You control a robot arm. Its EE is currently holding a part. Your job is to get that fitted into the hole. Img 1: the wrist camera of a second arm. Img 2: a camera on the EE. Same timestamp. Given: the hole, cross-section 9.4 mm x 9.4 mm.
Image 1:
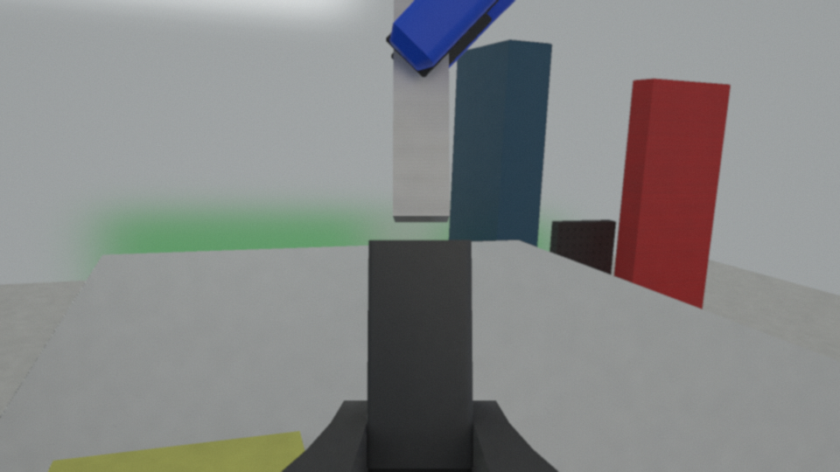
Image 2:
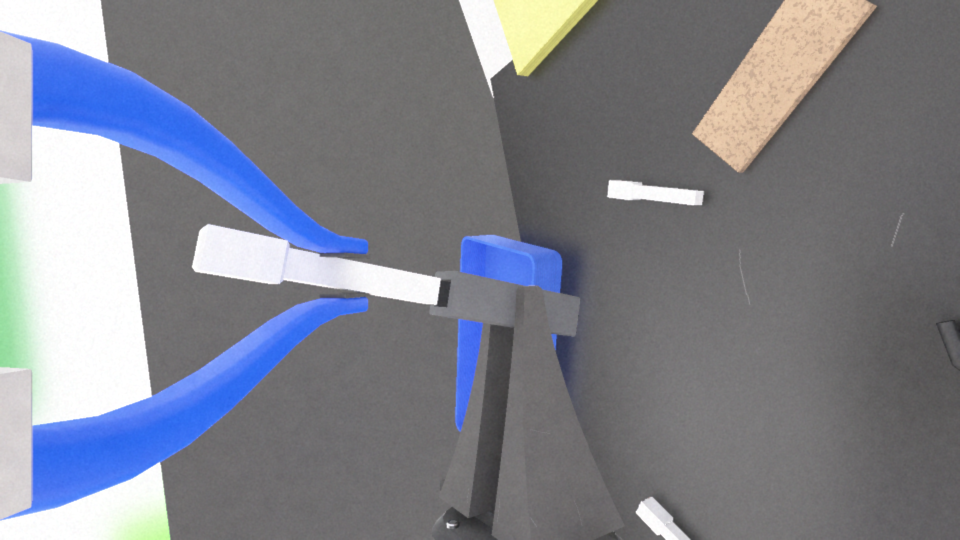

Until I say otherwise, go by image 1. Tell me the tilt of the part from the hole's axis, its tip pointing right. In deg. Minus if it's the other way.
0
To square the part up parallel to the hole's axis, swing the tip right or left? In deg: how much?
0°
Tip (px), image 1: (421, 219)
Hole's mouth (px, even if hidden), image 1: (420, 244)
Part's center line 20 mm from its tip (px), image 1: (421, 96)
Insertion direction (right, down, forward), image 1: [0.00, 1.00, -0.10]
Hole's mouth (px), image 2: (442, 293)
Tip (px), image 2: (432, 291)
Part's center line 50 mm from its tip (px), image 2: (278, 262)
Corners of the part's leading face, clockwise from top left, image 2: (428, 278), (440, 278), (436, 304), (424, 303)
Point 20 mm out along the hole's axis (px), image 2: (388, 283)
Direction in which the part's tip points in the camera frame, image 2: [0.84, 0.18, 0.52]
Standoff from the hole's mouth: 4 mm
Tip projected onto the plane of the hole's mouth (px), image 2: (442, 293)
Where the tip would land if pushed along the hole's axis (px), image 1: (421, 244)
